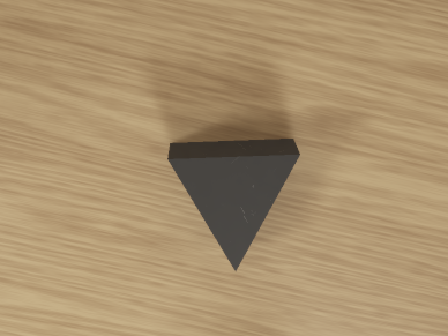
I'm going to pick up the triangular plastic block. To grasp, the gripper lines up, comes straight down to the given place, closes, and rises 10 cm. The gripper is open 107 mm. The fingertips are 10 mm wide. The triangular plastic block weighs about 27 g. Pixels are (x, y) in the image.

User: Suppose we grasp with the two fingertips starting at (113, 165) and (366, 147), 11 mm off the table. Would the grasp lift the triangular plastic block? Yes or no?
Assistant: Yes
